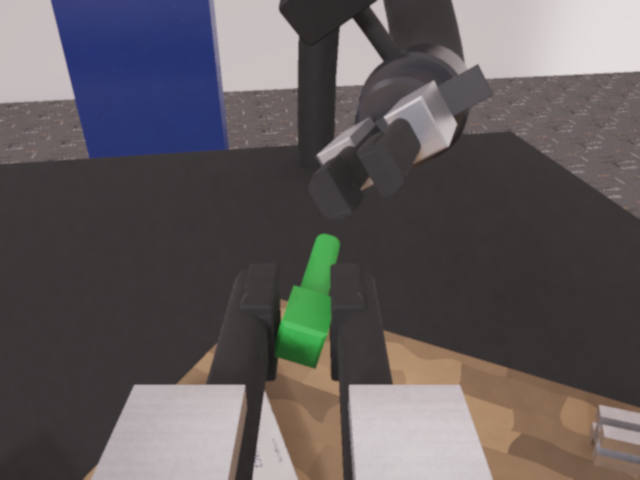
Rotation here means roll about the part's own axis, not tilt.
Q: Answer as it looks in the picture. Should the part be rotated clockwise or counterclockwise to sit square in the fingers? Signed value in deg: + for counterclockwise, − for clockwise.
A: 15

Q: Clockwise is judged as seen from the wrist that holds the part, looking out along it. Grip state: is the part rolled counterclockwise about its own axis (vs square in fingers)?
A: No

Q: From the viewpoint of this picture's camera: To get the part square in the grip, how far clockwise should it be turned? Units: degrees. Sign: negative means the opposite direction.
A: -15

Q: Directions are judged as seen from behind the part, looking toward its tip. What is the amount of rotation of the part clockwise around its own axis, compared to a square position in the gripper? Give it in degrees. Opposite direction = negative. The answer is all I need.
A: 15
